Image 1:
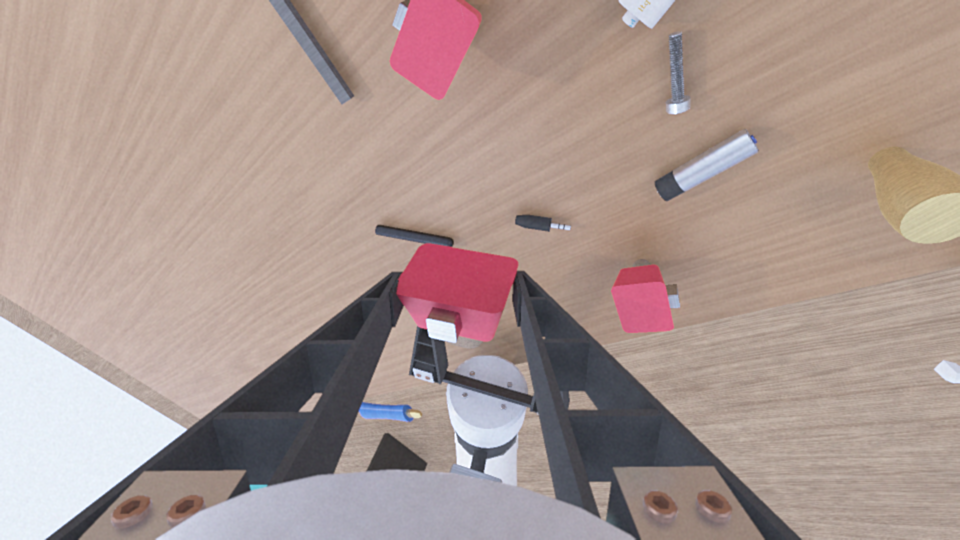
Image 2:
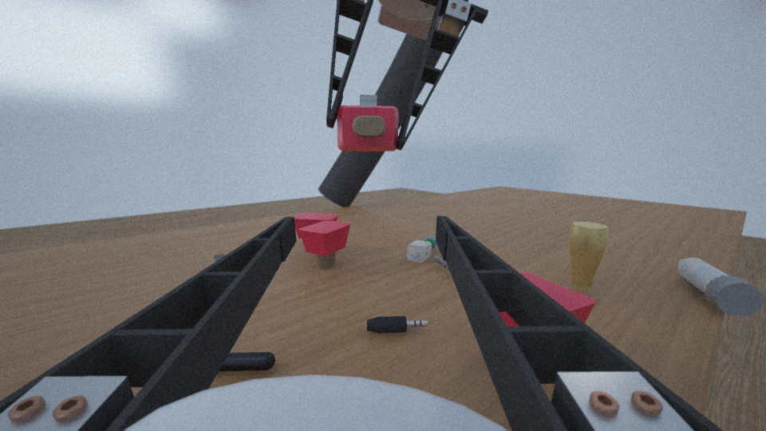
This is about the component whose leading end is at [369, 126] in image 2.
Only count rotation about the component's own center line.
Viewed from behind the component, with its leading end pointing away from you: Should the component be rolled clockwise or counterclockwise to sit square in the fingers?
Counterclockwise

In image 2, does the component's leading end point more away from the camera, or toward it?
Toward

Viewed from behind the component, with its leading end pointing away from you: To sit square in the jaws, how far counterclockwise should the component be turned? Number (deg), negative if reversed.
17
